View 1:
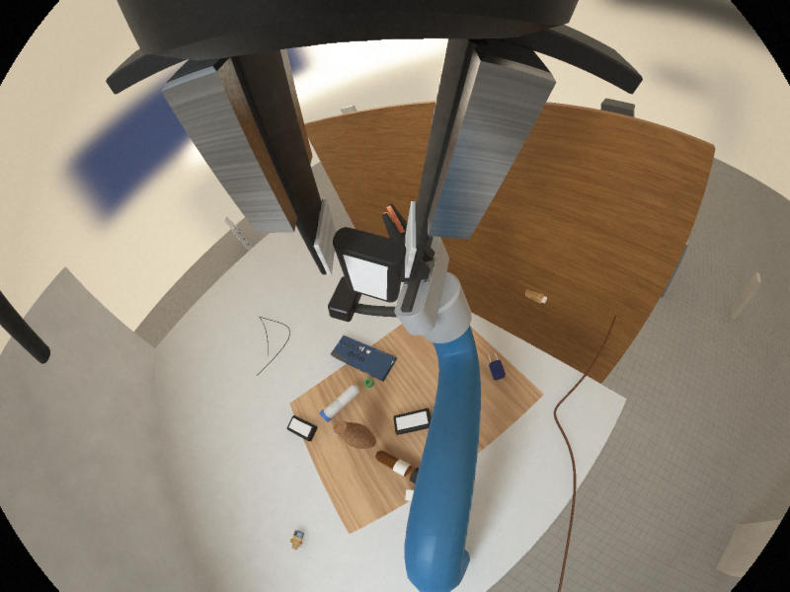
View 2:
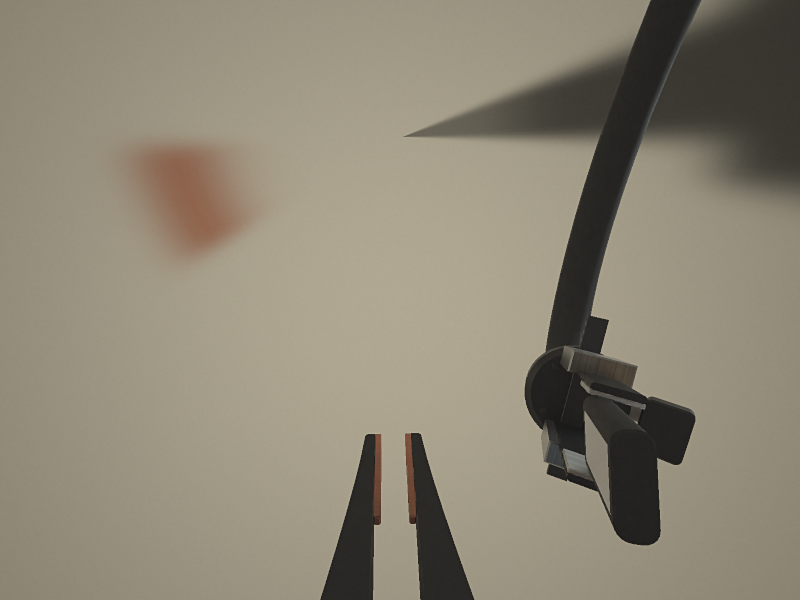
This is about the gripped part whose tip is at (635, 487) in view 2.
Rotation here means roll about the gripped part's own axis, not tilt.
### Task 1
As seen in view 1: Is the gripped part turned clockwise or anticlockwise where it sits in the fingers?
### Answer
clockwise
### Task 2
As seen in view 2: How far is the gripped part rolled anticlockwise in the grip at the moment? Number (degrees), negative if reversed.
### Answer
15.4
